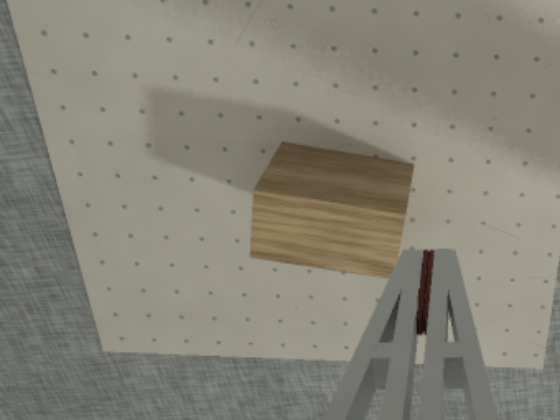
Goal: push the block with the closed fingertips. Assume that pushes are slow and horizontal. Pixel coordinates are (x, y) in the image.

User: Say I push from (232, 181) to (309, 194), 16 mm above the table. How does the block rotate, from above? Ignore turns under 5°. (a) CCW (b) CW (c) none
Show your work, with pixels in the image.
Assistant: In the image, it goes mostly right.
The center of mass is at (336, 208). Projected to the push's height, it's at (339, 198).
The push's line passes through the center of mass.
Pushing right, through the center of mass, slides it with almost no turn.
Answer: c
